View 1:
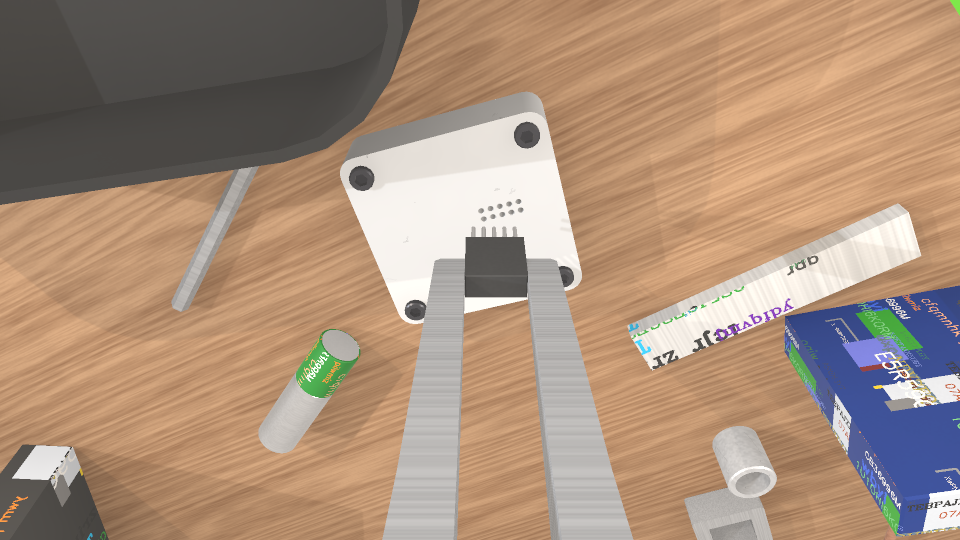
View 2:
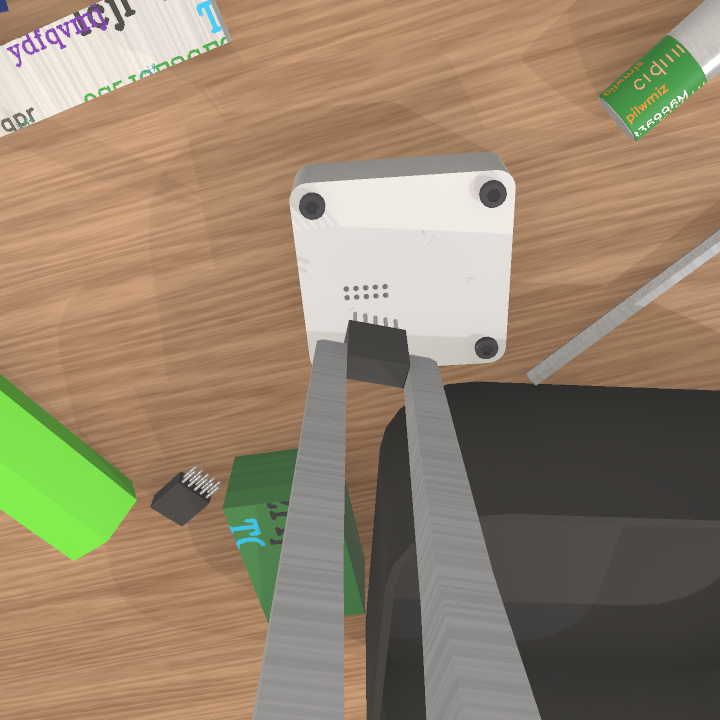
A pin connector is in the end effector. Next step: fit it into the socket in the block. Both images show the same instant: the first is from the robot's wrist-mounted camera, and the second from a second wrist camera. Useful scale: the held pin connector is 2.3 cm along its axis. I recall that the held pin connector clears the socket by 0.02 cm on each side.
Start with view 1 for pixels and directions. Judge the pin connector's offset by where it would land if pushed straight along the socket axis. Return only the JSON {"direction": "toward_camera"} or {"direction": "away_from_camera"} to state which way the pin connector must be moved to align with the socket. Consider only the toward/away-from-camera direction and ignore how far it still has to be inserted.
{"direction": "away_from_camera"}

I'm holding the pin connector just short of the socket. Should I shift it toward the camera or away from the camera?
I should shift it away from the camera.

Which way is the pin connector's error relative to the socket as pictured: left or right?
Left

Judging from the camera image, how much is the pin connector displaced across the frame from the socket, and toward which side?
2.1 mm toward the left

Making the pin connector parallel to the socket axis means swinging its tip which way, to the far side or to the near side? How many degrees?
far side, 1.2°

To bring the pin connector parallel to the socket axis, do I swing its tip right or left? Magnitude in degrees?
right, 0.2°

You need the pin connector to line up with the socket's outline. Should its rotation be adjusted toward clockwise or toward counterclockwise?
It should be adjusted toward counterclockwise.

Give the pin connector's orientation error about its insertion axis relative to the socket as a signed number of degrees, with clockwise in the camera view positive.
15.5°
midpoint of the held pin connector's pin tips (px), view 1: (493, 232)
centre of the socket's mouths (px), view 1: (501, 210)
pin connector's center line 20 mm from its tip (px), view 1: (495, 278)
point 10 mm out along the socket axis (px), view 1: (502, 229)
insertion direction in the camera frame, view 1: [0.00, -0.54, 0.84]
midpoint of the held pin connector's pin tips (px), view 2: (374, 321)
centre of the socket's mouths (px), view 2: (366, 292)
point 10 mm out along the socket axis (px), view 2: (366, 310)
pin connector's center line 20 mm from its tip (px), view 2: (376, 364)
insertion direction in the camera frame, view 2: [0.00, -0.54, 0.84]
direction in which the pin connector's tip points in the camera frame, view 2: [0.00, -0.53, 0.85]
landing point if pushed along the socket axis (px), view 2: (373, 296)
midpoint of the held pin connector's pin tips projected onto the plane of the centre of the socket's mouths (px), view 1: (493, 207)

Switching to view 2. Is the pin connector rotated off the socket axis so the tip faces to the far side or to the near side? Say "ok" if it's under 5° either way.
ok
